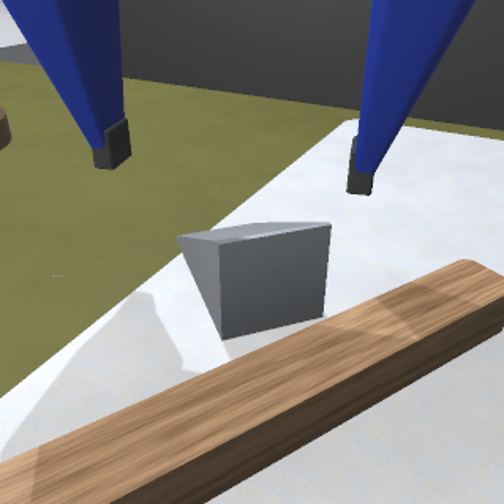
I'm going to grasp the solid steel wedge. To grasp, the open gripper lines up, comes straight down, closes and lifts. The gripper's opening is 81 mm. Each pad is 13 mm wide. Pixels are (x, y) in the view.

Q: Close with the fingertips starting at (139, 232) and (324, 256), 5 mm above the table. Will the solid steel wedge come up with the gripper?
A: No.
